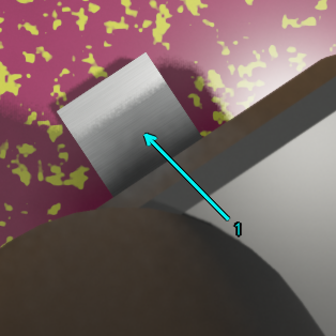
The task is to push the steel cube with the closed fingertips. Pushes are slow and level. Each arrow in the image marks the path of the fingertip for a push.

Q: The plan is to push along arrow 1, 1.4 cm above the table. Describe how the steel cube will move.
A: It slides along with almost no turn.
